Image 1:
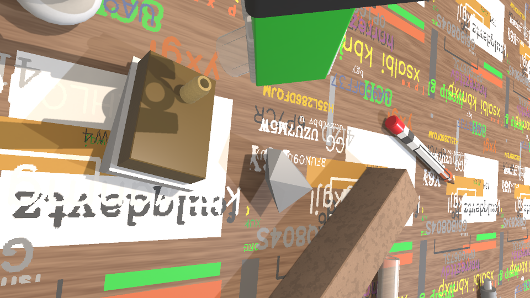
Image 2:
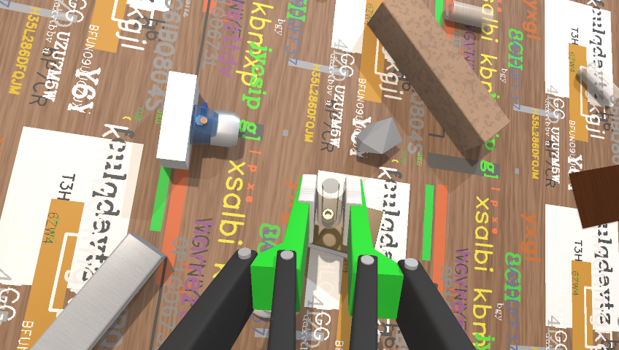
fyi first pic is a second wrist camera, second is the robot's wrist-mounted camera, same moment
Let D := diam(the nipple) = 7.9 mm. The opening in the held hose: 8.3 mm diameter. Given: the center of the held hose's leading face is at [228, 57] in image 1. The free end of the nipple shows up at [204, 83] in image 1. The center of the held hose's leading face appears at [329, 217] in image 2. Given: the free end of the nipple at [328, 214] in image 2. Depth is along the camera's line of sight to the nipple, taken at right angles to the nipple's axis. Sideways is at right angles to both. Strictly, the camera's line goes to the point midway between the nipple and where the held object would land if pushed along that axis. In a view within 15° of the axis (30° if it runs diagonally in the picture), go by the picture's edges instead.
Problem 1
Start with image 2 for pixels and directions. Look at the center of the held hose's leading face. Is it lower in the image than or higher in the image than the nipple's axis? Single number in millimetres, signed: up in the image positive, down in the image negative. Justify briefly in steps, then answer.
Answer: Leading end at [329, 217], nipple at [328, 214]
Gap along the axis ≈ 21.7 mm
Pushed straight on, it lands at [328, 222]
Its miss has a component of 8.0 px down in the image
Scale that way ≈ 1.68 px/mm
Offset = 8.0 / 1.68 = 4.8 mm
=> -4.8

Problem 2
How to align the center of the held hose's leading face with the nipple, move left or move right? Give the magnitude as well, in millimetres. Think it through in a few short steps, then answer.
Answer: Leading end at [329, 217], nipple at [328, 214]
Gap along the axis ≈ 21.7 mm
Pushed straight on, it lands at [328, 222]
Its miss has a component of 0.4 px right
Scale that way ≈ 1.68 px/mm
Offset = 0.4 / 1.68 = 0.2 mm
=> left, 0.2 mm

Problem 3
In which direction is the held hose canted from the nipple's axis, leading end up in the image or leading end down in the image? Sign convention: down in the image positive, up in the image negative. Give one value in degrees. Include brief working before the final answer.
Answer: Leading end at [329, 217]
30 mm back along its center line: [330, 189]
If it were straight, that would be at [330, 209]
The difference has a component of 20.0 px up in the image
At about 2.08 px/mm, that's 20.0 / 2.08 = 9.6 mm
Its back end leans asin(9.6 / 30) = 19° that way, so its leading end points down in the image
=> 19

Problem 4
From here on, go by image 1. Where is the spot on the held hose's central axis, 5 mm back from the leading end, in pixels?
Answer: [240, 52]

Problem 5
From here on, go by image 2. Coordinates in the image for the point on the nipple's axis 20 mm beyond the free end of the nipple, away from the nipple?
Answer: [328, 209]

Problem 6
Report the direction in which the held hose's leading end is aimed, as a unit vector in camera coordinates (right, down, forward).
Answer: [0.02, 0.53, 0.85]

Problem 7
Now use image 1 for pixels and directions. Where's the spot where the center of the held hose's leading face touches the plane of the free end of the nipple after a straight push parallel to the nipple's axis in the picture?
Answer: [193, 82]

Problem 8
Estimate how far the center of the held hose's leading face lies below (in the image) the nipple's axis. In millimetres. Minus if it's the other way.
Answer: -2.6

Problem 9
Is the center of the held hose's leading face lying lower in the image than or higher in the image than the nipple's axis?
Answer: higher
